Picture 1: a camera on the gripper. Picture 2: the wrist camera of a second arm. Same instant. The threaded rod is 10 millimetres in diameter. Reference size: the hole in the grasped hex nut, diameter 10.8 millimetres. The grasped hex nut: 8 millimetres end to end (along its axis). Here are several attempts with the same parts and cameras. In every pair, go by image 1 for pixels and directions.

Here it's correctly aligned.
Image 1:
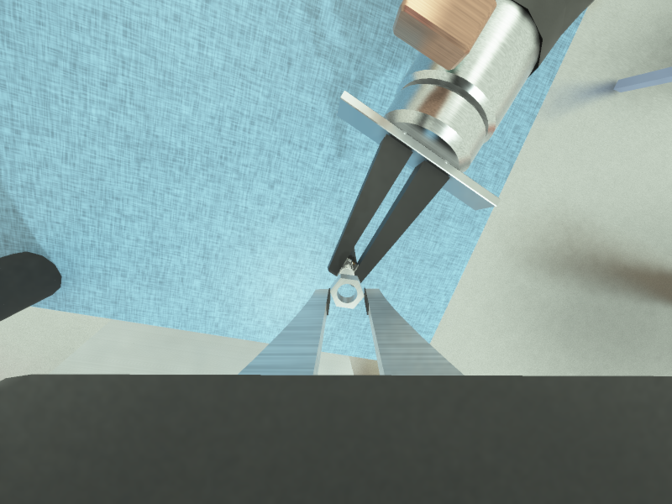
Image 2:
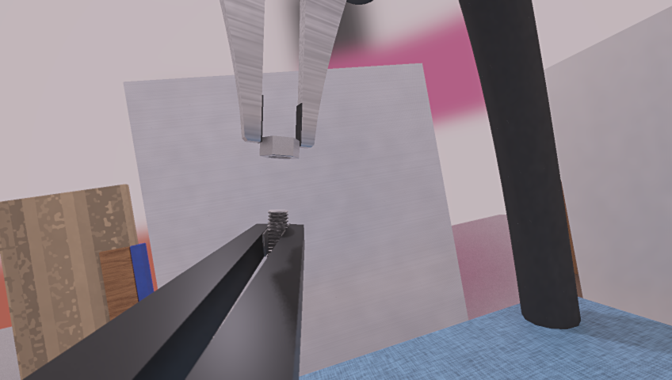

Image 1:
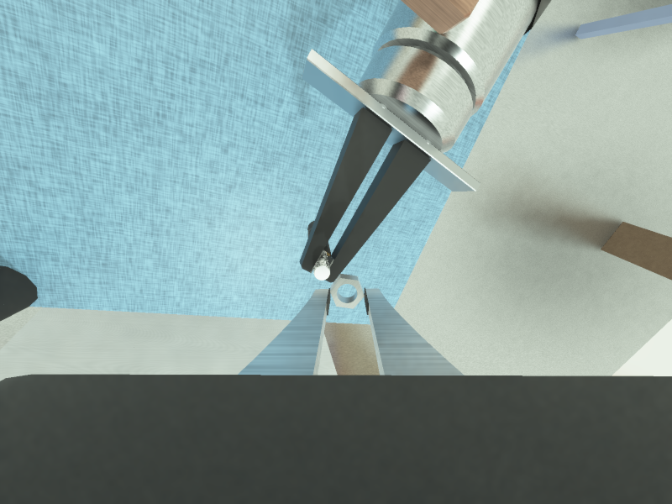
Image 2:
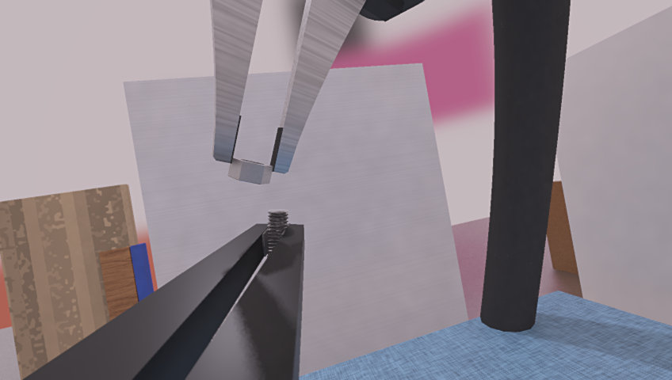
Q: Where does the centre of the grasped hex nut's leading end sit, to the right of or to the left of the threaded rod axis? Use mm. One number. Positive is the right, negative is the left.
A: +12
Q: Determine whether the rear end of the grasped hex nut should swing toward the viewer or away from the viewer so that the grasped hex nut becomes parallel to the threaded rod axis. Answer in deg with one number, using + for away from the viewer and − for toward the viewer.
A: +11.3
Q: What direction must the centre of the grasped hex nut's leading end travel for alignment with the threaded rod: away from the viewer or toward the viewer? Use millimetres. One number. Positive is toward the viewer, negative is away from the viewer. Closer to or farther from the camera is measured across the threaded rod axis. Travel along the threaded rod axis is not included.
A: +5
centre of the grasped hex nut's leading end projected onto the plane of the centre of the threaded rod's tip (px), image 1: [343, 277]

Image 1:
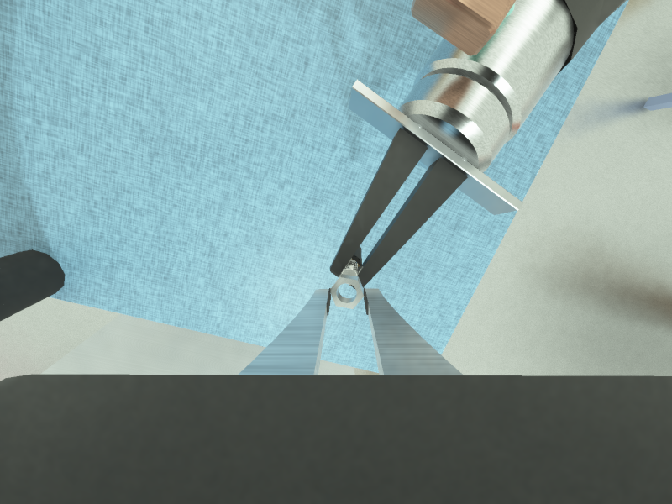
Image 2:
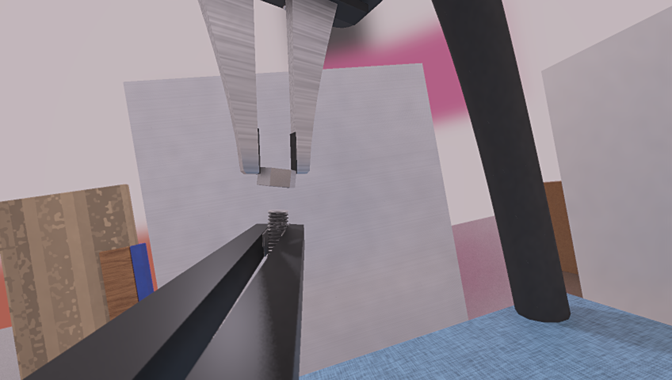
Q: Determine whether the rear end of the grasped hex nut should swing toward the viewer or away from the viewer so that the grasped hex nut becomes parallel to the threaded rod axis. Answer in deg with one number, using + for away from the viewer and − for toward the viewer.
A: +1.8
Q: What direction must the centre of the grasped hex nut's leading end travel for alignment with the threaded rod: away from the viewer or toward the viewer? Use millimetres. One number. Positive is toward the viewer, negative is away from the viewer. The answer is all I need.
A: +4
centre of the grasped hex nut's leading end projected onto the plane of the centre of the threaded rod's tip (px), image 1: [348, 283]

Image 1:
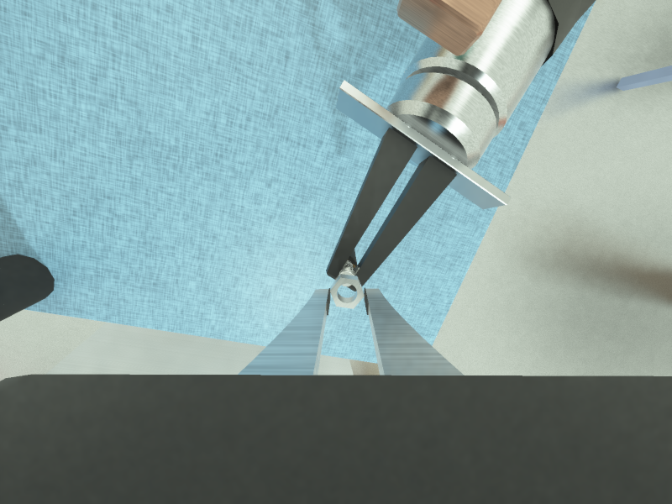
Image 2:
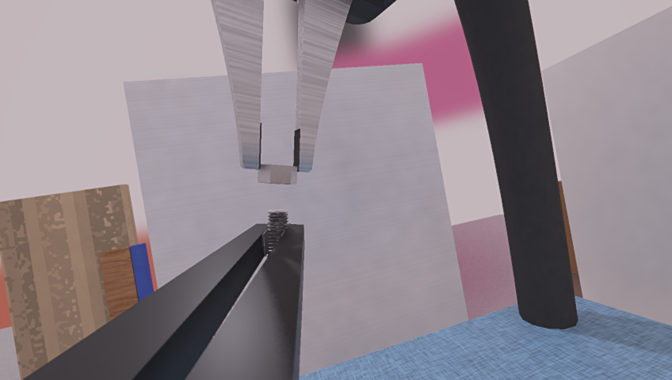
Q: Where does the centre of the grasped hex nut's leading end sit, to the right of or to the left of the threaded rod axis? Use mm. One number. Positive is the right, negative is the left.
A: 0
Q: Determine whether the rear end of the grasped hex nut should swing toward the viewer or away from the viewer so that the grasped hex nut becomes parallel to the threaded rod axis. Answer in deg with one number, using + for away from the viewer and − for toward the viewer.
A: +2.6
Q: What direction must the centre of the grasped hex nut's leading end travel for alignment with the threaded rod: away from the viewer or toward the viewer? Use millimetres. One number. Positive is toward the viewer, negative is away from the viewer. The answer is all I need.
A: +2
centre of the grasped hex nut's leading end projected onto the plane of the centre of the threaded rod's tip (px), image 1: [346, 281]

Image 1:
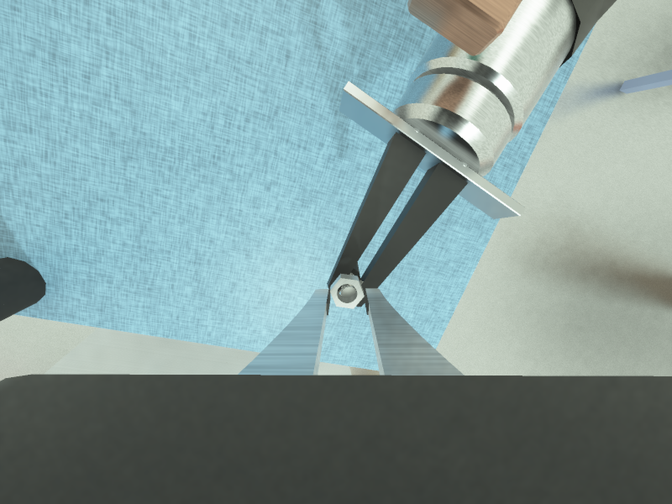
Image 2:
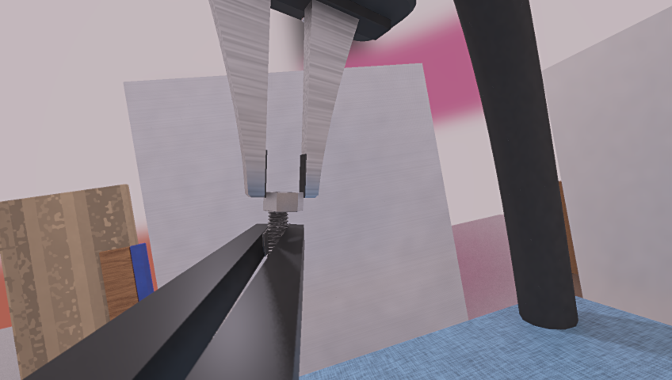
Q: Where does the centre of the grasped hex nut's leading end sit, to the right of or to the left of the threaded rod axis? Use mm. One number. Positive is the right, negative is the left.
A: -1
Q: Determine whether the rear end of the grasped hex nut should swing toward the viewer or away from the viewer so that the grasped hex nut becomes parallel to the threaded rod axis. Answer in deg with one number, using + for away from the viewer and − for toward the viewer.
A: 0.0
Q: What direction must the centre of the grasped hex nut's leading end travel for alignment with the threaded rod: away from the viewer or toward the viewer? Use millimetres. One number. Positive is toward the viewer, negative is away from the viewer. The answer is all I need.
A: -4
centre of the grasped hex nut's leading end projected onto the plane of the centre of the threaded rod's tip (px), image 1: [347, 288]
